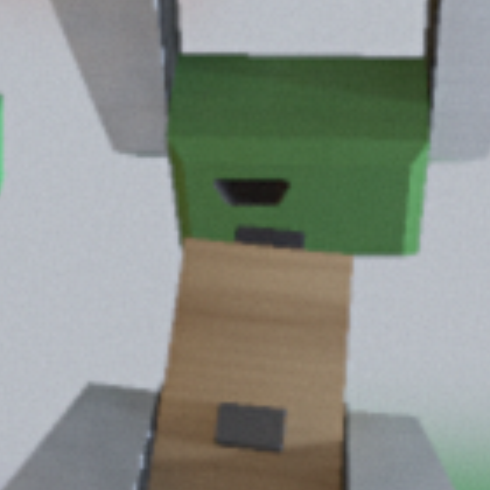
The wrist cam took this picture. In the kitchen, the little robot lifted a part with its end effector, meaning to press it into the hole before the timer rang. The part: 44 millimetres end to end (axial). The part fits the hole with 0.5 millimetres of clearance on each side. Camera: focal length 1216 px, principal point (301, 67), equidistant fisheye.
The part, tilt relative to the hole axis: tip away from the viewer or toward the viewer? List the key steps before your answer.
Tip at (270, 236)
20 mm back along its center line: (252, 401)
If it were straight, that would be at (260, 389)
The difference has a component of 14.4 px away from the viewer
At about 5.03 px/mm, that's 14.4 / 5.03 = 2.9 mm
Its back end leans asin(2.9 / 20) = 8° that way, so its tip points toward the viewer
Final answer: toward
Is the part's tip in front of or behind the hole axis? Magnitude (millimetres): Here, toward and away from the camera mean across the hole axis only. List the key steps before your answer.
Tip at (270, 236), hole at (252, 192)
Gap along the axis ≈ 6.6 mm
Pushed straight in, it lands at (272, 191)
Its miss has a component of 2.5 px toward the viewer
Scale that way ≈ 5.67 px/mm
Offset = 2.5 / 5.67 = 0.4 mm
Final answer: in front, 0.4 mm
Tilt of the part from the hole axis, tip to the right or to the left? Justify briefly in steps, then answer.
Tip at (270, 236)
20 mm back along its center line: (252, 401)
If it were straight, that would be at (260, 389)
The difference has a component of 6.8 px to the left
At about 9.81 px/mm, that's 6.8 / 9.81 = 0.7 mm
Its back end leans asin(0.7 / 20) = 2° that way, so its tip points to the right
Final answer: right
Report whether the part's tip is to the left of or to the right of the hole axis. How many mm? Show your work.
Tip at (270, 236), hole at (252, 192)
Gap along the axis ≈ 6.6 mm
Pushed straight in, it lands at (272, 191)
Its miss has a component of 20.4 px to the right
Scale that way ≈ 8.69 px/mm
Offset = 20.4 / 8.69 = 2.3 mm
Final answer: right, 2.3 mm
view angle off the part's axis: 59°
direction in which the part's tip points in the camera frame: [0.08, -0.78, 0.62]
